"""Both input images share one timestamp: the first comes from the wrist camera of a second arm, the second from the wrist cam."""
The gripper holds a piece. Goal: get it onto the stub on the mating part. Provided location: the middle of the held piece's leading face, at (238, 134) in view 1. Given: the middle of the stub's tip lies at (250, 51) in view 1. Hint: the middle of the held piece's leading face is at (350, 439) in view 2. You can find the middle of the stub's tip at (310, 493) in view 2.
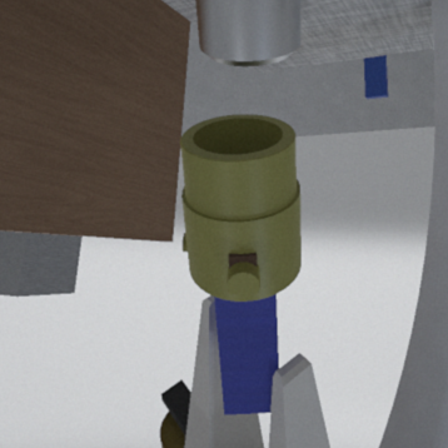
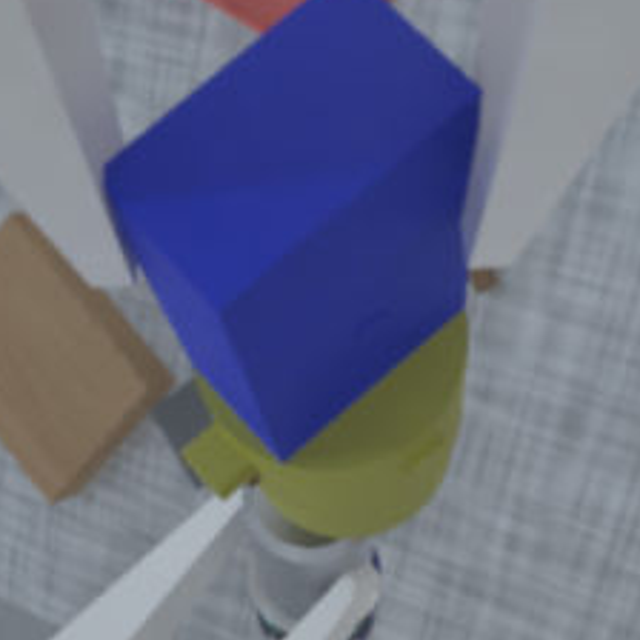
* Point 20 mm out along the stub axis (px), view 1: (253, 128)
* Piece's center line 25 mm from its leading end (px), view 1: (242, 219)
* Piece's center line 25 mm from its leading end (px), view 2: (337, 378)
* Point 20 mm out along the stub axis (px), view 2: (307, 450)
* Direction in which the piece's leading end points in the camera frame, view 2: [0.10, 0.23, 0.97]
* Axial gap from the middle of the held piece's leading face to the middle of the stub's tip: 24.1 mm
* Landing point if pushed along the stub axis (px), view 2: (348, 493)
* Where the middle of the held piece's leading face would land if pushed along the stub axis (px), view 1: (232, 45)

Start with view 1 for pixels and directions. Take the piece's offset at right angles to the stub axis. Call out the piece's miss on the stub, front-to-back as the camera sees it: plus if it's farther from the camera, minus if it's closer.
+4.8 mm

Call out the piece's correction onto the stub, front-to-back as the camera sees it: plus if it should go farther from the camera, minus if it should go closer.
-4.8 mm

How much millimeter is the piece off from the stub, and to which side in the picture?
4.0 mm to the left

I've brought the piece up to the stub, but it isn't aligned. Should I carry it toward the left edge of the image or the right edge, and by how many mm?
The right edge, 4.0 mm

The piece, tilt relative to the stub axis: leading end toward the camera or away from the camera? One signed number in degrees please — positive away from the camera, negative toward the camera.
+6

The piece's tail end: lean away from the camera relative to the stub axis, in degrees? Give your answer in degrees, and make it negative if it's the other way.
-6
